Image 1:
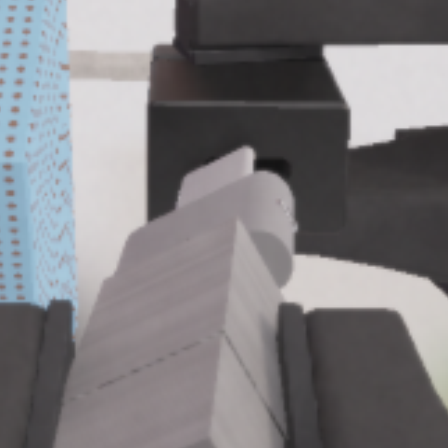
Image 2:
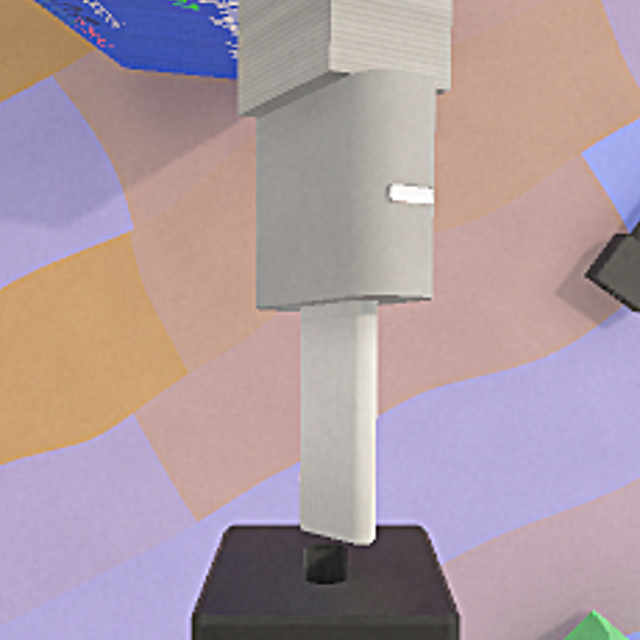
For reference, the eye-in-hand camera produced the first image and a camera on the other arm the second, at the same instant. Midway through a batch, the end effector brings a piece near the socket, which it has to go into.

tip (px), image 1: [218, 166]
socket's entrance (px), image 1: [247, 169]
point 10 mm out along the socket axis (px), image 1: [253, 211]
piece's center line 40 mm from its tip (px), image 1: [175, 399]
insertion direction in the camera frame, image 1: [0.02, -0.23, 0.97]
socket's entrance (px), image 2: [325, 562]
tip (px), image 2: [335, 535]
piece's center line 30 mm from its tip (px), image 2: [339, 34]
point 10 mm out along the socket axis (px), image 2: [325, 394]
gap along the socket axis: 1 mm
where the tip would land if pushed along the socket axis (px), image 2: [335, 550]
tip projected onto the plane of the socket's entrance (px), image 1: [218, 163]
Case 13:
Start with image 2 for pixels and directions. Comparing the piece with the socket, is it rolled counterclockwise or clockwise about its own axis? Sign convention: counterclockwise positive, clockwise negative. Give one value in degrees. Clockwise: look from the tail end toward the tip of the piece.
+30
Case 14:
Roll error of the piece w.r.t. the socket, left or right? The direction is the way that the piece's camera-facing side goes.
right
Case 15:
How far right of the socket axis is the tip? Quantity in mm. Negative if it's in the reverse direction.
+1
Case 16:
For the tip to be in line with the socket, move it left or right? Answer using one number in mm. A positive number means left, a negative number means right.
+1
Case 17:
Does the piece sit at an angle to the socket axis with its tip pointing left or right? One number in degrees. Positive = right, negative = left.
0
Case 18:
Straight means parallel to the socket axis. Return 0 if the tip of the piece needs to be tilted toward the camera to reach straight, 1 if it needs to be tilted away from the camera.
1
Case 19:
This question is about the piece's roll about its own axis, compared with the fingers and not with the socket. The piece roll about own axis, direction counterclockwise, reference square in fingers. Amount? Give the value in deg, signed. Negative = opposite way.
+30
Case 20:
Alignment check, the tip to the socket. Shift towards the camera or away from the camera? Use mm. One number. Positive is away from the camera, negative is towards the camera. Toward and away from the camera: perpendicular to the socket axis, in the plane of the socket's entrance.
-3
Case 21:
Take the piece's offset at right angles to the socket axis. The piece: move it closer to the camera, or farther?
Closer
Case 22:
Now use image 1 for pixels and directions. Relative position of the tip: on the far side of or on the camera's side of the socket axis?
camera's side
